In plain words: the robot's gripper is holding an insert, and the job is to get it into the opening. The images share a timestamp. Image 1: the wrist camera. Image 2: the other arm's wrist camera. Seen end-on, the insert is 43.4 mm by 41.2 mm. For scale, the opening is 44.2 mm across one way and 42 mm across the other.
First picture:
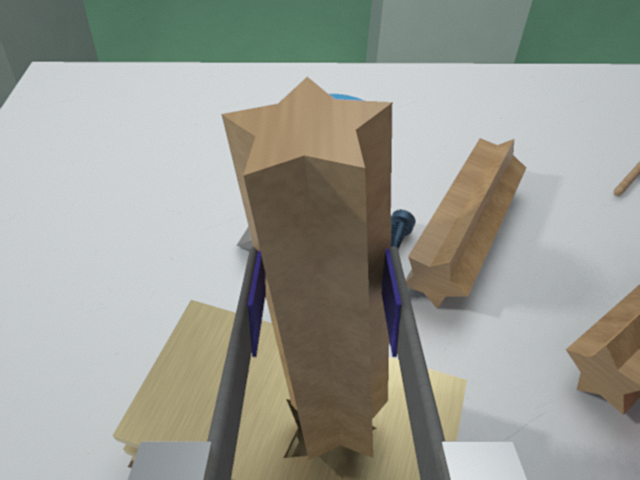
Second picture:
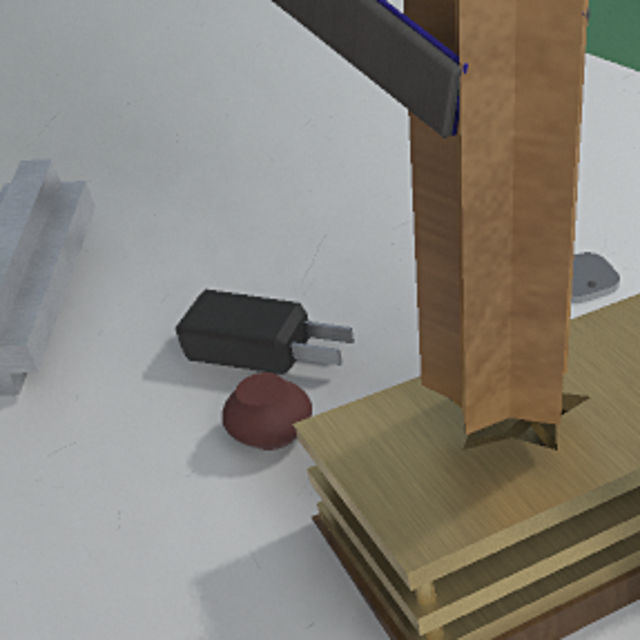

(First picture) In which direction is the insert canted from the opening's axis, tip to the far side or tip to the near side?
Near side
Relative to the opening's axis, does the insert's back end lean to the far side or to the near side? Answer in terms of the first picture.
Far side
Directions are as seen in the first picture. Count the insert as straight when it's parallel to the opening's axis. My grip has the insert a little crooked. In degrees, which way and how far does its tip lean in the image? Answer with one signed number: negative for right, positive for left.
-5°
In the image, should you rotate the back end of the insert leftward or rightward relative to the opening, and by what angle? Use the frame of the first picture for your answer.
Rightward, 5°
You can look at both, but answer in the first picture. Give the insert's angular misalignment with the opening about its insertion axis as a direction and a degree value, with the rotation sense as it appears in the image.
anticlockwise 18 deg
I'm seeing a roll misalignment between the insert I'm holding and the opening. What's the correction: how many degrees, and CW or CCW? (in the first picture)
18° CW
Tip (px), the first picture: [340, 417]
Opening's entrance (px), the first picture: [325, 427]
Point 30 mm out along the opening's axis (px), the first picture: [326, 399]
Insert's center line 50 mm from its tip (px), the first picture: [332, 354]
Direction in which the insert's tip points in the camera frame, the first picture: [0.08, 0.70, 0.71]
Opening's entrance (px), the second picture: [516, 410]
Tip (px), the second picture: [500, 392]
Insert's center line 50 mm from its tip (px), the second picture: [501, 232]
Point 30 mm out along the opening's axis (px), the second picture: [506, 324]
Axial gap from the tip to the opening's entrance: 11 mm
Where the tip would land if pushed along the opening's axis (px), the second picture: [504, 421]
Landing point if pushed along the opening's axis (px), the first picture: [339, 426]
